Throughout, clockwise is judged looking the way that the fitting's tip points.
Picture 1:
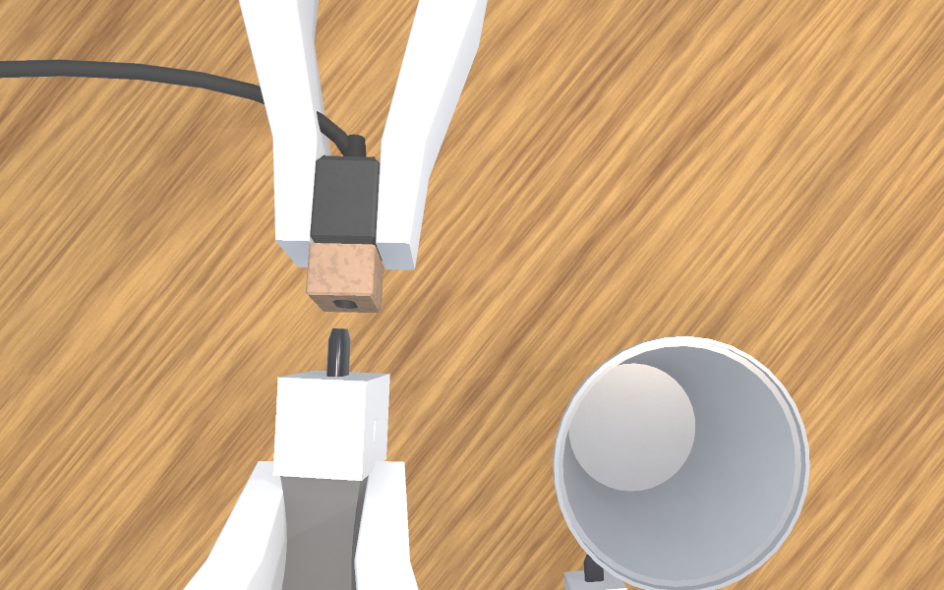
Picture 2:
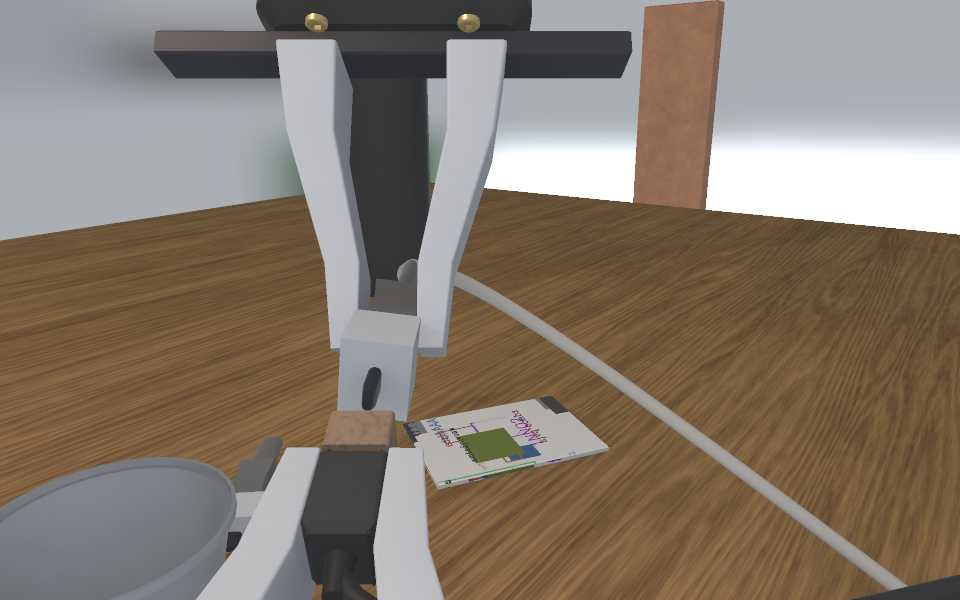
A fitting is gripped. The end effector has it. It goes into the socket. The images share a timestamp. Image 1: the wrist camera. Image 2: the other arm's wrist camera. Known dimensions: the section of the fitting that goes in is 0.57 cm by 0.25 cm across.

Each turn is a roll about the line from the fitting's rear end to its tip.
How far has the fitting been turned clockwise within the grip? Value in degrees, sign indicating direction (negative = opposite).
-7
